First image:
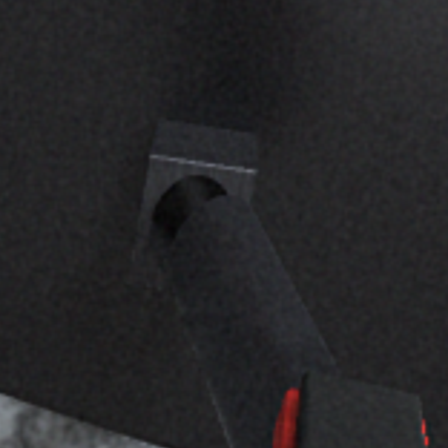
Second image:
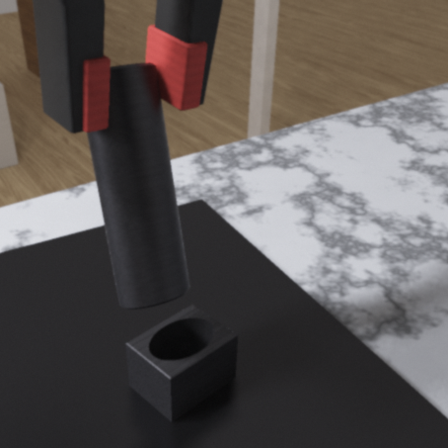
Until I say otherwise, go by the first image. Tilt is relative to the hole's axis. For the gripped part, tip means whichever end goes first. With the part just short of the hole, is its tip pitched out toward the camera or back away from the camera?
Out toward the camera

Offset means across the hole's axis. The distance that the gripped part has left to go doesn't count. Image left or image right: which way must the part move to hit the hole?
Image left

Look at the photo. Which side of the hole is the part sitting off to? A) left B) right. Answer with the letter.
B

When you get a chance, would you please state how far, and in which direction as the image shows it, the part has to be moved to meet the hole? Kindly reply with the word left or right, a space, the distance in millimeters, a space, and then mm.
left 4 mm

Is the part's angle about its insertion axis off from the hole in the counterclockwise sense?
No.

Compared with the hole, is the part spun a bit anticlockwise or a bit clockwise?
clockwise

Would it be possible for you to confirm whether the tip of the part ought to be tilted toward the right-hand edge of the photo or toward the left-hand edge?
It ought to be tilted toward the right-hand edge.

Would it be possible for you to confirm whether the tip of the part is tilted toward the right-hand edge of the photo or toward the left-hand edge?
It is tilted toward the left-hand edge.

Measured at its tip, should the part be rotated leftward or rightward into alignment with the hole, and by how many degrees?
Rightward, 19°

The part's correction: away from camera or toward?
Away from the camera.

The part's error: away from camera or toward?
Toward the camera.
